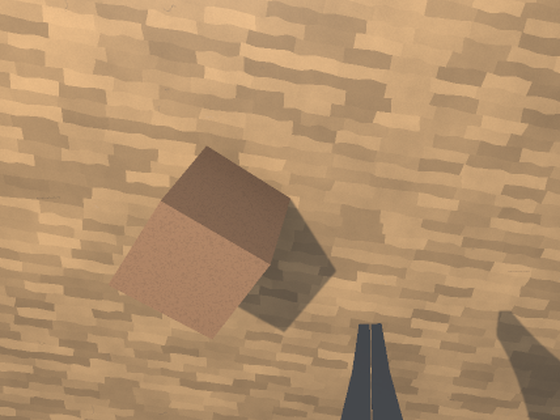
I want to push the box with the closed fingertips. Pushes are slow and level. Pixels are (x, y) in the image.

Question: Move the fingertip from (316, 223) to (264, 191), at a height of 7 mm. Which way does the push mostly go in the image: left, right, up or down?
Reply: left

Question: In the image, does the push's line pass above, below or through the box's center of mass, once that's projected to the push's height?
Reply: Above it

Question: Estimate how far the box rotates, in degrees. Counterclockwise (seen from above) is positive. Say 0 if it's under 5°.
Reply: 35
